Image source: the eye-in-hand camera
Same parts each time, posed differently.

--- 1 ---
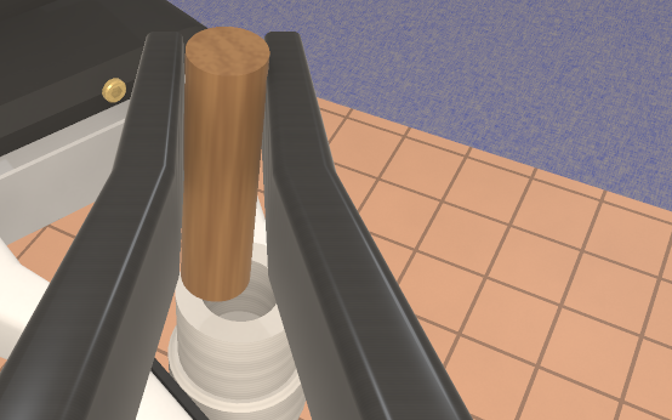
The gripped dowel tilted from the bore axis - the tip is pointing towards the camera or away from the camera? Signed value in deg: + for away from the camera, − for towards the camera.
0
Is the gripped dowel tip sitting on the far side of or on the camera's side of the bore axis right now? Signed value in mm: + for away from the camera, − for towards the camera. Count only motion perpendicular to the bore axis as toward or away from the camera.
-3.9
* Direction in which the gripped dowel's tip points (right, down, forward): [-0.04, 0.79, 0.61]

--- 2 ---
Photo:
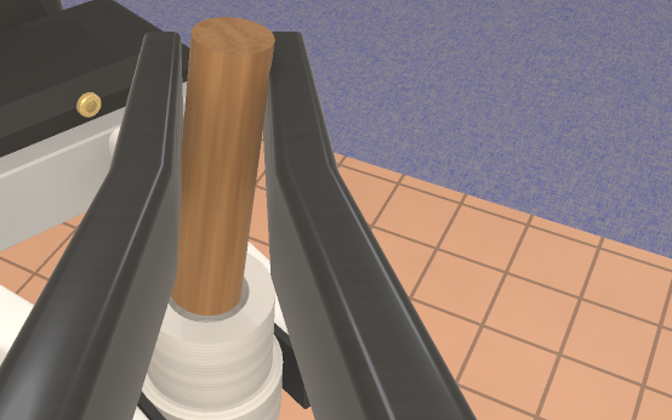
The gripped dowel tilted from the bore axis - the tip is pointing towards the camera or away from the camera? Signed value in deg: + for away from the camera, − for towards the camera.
-5
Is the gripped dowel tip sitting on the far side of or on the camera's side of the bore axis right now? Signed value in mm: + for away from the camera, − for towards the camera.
-4.3
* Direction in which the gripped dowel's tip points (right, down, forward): [-0.09, 0.87, 0.48]

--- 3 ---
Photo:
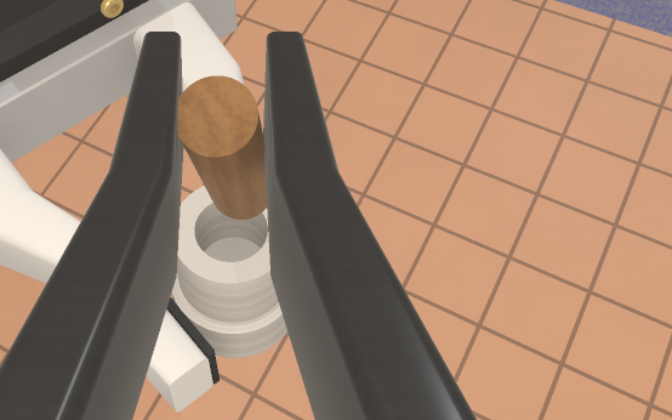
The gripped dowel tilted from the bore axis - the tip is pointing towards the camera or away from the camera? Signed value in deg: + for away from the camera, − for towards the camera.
+21
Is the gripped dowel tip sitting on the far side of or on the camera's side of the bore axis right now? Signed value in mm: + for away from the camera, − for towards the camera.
+0.7
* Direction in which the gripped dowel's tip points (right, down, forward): [0.09, 0.33, 0.94]

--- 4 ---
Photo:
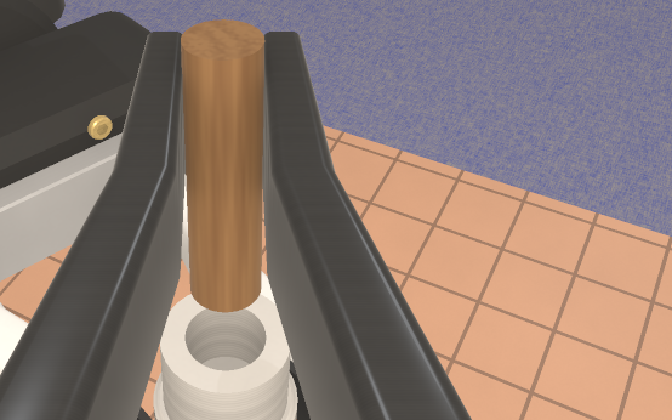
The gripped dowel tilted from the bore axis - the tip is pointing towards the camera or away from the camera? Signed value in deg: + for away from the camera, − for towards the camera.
-5
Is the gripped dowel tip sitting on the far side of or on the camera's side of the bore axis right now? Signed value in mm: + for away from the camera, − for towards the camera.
-1.6
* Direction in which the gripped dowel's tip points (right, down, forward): [0.01, 0.86, 0.52]

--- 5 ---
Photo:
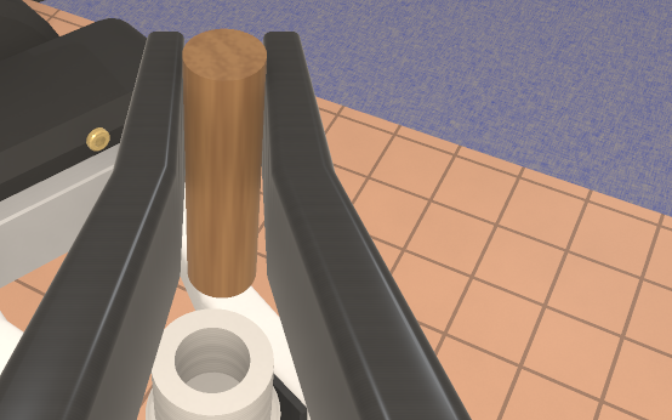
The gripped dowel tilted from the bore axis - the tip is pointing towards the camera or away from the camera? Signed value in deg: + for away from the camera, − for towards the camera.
0
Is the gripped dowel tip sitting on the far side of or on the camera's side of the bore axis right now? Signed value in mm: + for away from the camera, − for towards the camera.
-0.4
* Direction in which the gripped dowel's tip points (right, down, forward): [-0.01, 0.77, 0.63]

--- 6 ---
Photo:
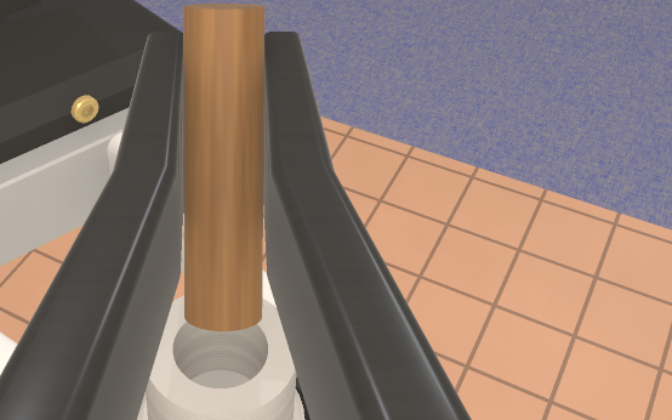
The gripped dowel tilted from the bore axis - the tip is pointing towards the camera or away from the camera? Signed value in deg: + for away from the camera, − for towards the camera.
-28
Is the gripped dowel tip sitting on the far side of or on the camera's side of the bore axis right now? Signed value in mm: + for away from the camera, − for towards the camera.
+2.7
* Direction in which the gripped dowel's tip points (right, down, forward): [0.00, 0.99, 0.14]
